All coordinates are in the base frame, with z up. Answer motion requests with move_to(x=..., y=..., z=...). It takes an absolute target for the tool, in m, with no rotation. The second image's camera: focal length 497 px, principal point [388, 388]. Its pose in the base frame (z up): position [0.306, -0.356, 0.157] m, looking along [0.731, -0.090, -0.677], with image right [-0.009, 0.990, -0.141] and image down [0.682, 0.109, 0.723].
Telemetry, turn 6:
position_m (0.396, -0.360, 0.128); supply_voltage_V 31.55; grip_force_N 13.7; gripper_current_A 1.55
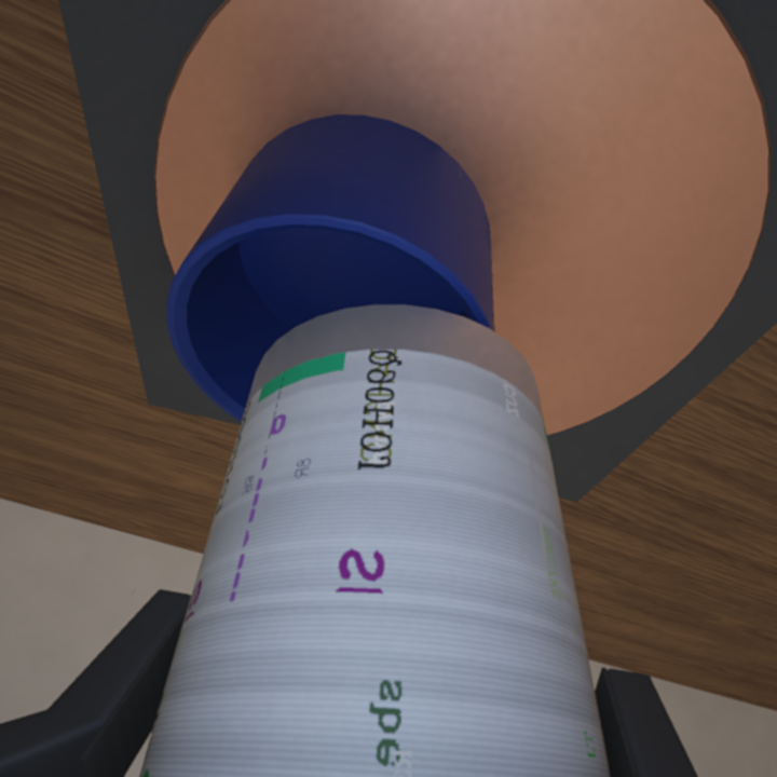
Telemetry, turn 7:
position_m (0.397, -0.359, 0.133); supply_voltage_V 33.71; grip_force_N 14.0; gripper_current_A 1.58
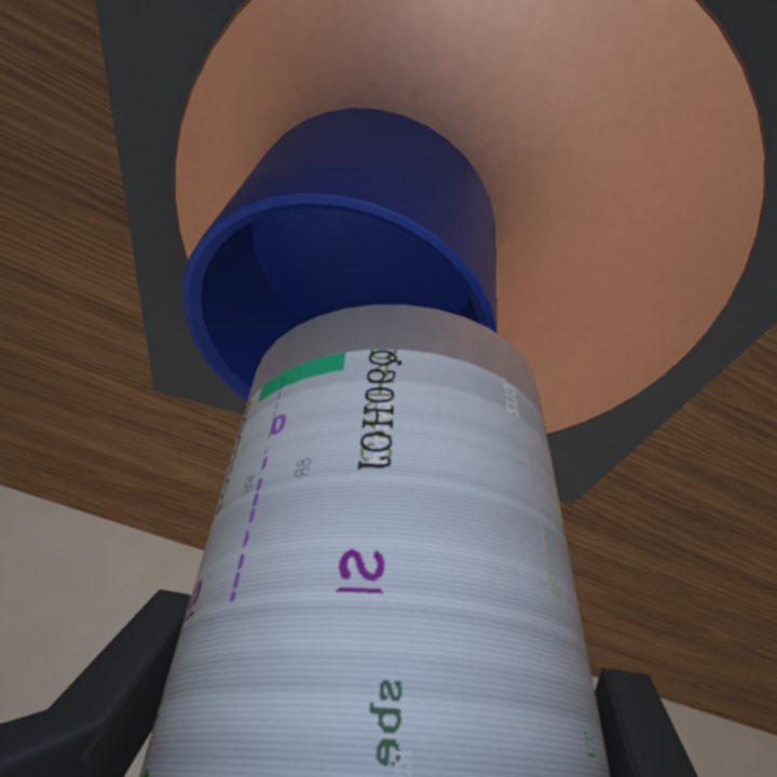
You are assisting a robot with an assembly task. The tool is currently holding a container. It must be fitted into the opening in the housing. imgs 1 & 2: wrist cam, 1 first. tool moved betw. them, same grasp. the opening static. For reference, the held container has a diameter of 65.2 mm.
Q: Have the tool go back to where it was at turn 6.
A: move_to(x=0.396, y=-0.360, z=0.128)

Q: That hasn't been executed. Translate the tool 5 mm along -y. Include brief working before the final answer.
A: Now at (0.397, -0.359, 0.133)
Move by (0.000, -0.005, 0.000)
x: 0.397 + 0.000 = 0.397
y: -0.359 - 0.005 = -0.364
z: 0.133 + 0.000 = 0.133
Answer: move_to(x=0.397, y=-0.364, z=0.133)

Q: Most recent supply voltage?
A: 33.71 V
